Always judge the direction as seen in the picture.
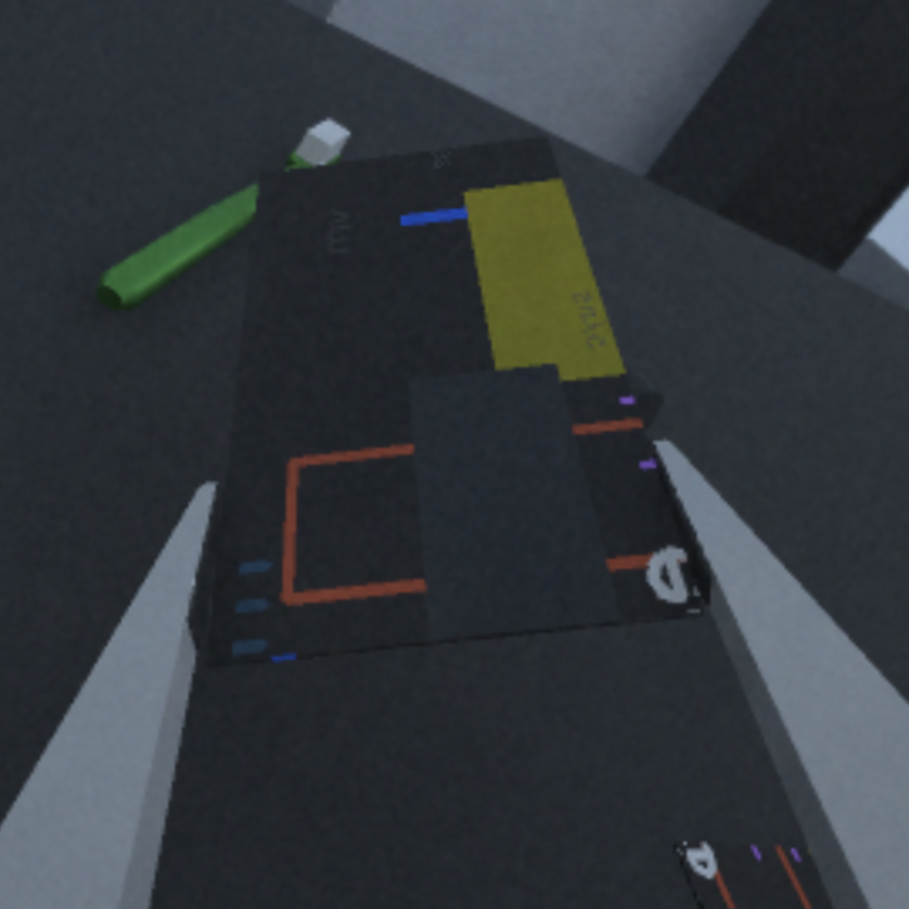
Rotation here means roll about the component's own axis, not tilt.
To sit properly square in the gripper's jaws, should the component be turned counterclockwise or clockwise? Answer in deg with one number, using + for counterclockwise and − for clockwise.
-2
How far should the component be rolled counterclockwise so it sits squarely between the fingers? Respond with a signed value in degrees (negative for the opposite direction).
-2
